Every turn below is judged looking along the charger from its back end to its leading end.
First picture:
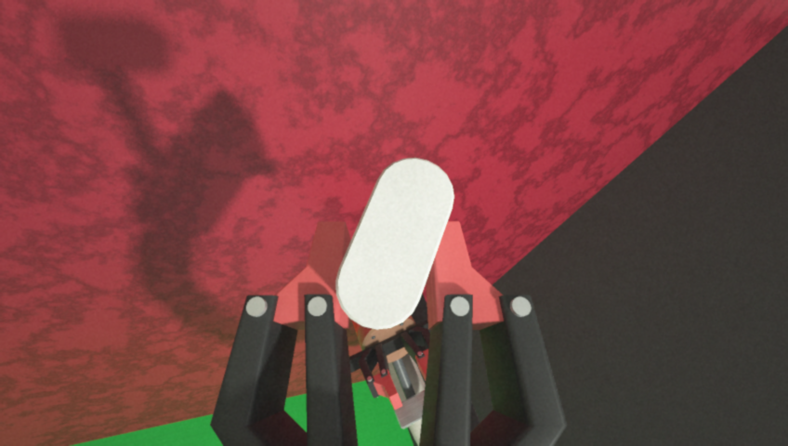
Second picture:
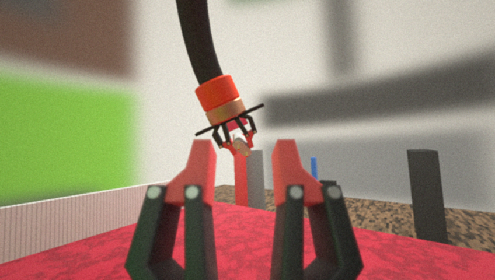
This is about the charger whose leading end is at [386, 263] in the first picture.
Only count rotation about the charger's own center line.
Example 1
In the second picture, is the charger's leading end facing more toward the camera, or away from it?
Toward
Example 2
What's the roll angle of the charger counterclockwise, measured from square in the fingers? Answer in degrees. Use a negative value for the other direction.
-21.6
